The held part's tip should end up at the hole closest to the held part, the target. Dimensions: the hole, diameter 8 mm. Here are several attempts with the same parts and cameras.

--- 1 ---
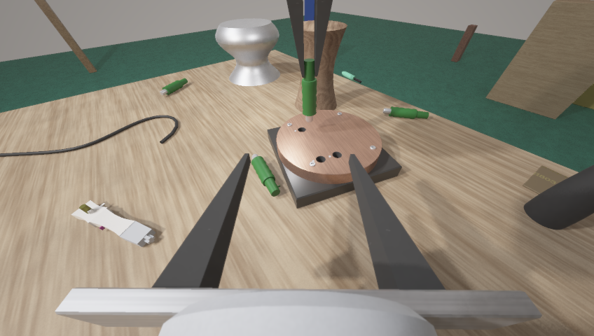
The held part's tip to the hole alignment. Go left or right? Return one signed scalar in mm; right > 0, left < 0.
-8
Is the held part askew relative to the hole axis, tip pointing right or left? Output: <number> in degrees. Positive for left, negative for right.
-1
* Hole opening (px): (301, 129)
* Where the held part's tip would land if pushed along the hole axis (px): (309, 130)
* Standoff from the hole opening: 11 mm

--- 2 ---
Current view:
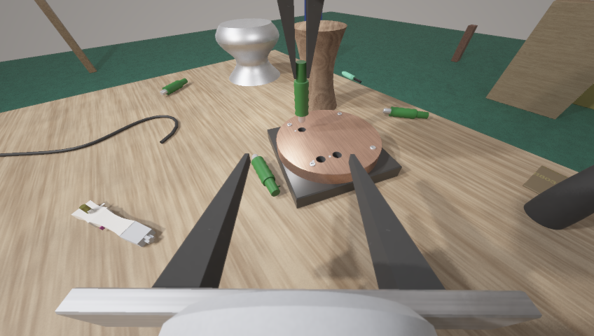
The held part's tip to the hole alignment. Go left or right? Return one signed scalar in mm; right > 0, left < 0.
0
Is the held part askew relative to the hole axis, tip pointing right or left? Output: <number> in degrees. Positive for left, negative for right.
0
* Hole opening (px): (301, 129)
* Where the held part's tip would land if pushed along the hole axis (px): (302, 129)
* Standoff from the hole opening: 10 mm

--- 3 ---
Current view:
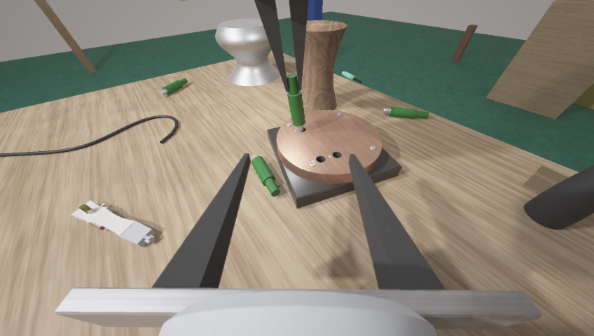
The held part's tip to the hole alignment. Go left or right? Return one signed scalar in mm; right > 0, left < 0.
2
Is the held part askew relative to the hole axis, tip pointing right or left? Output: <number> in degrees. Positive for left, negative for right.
-7
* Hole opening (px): (301, 129)
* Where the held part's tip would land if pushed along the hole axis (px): (300, 130)
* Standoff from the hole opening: 1 mm

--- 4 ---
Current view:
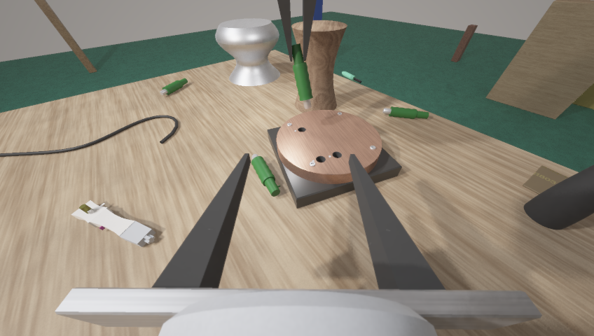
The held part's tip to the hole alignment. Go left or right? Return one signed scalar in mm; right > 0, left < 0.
-7
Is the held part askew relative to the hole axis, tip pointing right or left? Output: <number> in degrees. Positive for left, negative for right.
-12
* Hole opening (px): (301, 129)
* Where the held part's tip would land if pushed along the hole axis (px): (307, 125)
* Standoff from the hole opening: 20 mm
